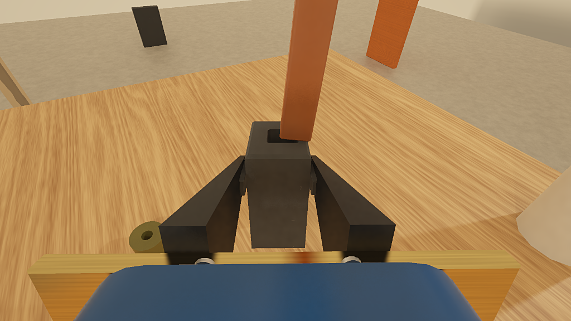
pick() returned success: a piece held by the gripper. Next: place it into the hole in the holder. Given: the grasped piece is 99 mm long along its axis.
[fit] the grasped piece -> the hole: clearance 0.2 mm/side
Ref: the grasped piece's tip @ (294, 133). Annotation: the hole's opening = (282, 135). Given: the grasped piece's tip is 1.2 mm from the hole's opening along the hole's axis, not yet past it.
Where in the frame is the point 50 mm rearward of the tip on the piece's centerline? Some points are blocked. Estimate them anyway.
(311, 24)
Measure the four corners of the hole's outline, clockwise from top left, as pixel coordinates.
(267, 129), (297, 129), (299, 143), (266, 143)
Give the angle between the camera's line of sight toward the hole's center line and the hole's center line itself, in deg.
64 degrees
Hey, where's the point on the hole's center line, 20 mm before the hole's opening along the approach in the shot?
(283, 97)
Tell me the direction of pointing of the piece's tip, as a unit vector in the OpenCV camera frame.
[-0.11, 0.82, 0.56]
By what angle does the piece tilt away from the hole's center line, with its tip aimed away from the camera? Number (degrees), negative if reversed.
+3
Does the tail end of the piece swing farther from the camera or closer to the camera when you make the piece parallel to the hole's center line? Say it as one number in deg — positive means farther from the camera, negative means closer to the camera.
+3
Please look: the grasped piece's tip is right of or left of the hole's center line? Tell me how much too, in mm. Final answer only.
Right, 6.1 mm
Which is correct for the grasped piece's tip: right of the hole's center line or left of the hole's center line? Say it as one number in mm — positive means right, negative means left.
+6.1
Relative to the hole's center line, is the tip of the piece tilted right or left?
Left
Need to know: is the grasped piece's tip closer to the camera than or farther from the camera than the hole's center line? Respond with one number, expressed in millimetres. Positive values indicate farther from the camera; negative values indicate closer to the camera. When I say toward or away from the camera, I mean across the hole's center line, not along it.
+0.4
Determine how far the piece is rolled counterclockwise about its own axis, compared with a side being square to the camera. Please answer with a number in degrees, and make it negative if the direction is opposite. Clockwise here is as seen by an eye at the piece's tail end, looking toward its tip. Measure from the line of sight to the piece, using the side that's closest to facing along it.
+5
